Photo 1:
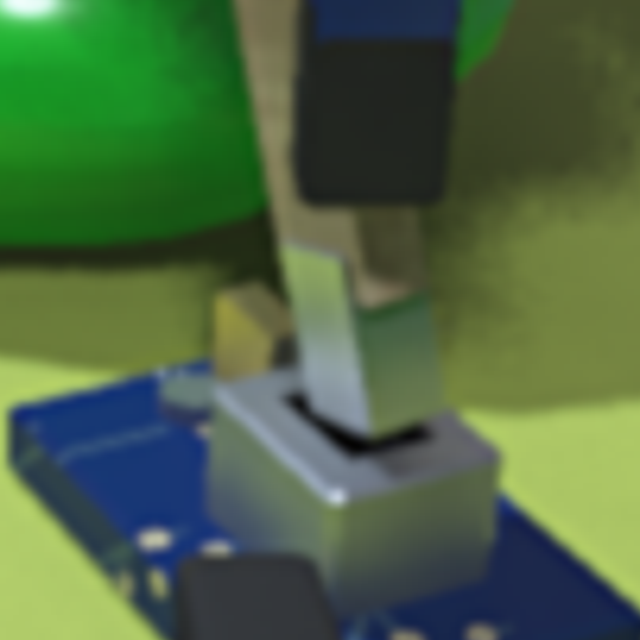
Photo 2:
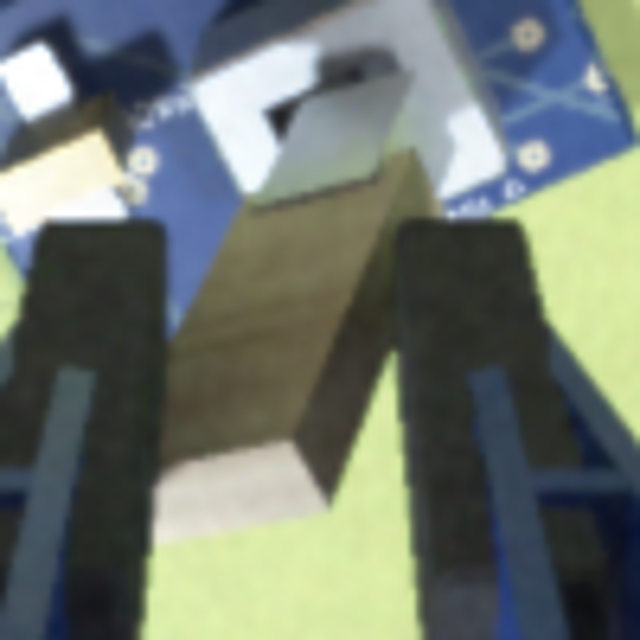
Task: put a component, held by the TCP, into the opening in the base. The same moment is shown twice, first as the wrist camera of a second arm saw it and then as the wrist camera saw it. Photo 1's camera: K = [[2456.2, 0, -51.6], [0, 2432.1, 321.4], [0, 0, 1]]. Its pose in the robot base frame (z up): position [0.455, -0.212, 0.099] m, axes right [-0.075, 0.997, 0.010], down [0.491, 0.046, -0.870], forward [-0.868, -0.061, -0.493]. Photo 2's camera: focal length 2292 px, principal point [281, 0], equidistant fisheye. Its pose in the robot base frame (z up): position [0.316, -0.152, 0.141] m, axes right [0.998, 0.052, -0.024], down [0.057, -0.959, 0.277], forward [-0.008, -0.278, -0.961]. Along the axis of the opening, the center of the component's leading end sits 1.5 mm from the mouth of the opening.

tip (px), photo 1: [378, 413]
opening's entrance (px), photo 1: [356, 417]
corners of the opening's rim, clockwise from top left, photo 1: [278, 397], [362, 376], [437, 438], [349, 461]
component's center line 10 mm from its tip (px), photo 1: [352, 264]
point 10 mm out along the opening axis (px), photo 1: [371, 282]
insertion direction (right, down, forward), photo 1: [-0.01, 0.87, 0.49]
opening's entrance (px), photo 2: [349, 128]
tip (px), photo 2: [382, 119]
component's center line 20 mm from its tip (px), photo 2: [290, 325]
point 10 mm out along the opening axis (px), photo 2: [350, 189]
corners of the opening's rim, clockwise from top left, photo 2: [259, 109], [392, 48], [440, 145], [308, 205]
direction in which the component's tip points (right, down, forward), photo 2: [0.27, -0.47, 0.84]
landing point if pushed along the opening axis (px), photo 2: [382, 111]
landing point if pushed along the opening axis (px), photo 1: [376, 433]

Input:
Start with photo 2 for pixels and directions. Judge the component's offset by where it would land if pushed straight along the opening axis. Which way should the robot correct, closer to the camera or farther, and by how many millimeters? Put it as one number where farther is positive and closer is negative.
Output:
+0.9 mm

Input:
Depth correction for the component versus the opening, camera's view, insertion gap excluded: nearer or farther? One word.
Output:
farther

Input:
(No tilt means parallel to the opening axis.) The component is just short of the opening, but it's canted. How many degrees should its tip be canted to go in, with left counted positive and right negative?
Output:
+15°

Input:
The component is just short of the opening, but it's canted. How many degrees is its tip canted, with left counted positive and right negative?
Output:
-15°

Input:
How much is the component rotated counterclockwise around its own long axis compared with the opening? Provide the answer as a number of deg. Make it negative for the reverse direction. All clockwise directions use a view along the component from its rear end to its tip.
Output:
-2

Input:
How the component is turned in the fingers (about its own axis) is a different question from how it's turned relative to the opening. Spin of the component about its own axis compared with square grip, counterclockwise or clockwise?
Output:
counterclockwise

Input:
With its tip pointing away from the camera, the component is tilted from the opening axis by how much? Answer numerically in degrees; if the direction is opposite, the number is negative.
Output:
-13

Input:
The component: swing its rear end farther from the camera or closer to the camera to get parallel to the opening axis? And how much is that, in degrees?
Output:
13° closer

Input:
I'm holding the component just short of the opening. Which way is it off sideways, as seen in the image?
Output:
Right.

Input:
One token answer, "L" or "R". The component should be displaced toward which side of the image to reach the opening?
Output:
L
